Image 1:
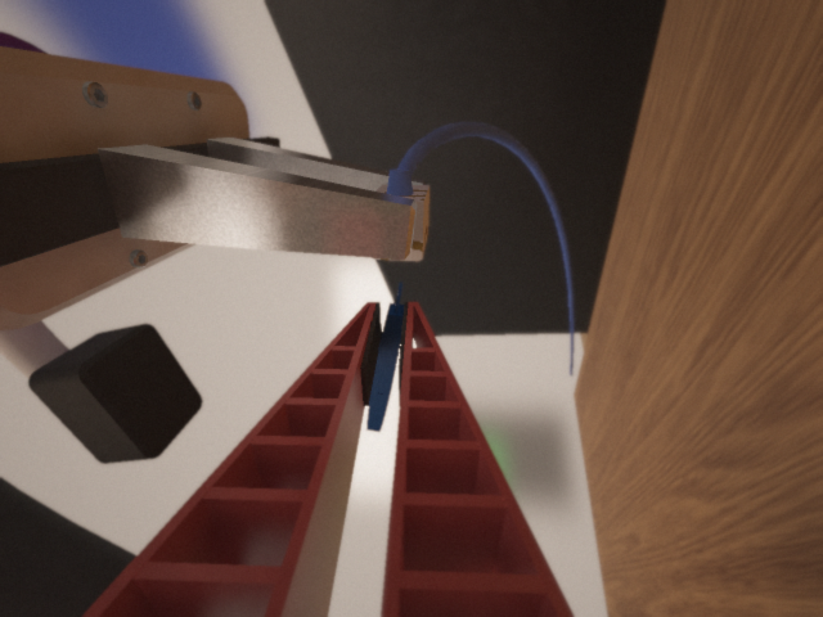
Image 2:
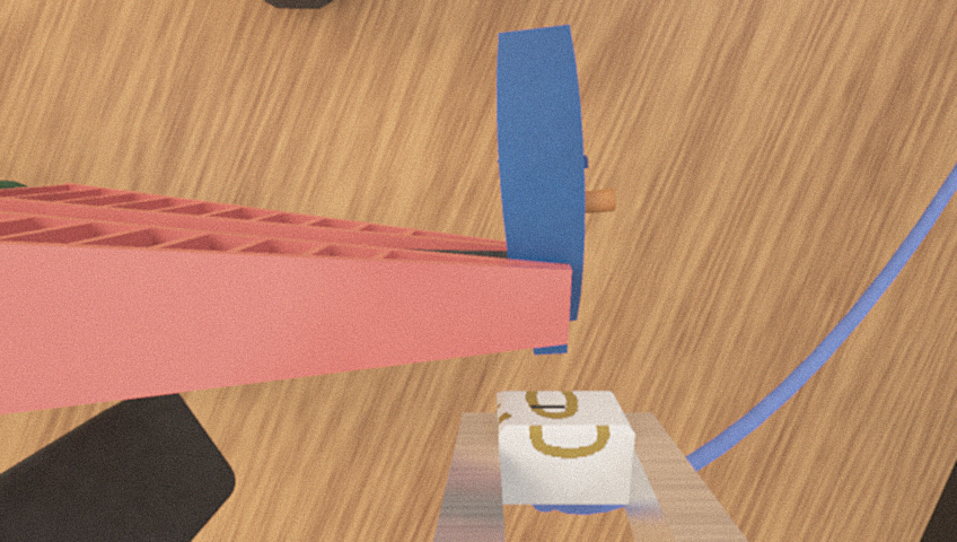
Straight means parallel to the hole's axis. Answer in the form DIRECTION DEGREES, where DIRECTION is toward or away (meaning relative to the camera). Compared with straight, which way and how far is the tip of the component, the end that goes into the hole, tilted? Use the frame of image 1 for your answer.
away 5

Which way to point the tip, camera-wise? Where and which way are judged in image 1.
Toward the camera.

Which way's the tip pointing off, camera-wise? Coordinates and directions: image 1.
Away from the camera.

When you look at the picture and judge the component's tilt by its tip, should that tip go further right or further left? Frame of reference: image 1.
The tip should go further left.
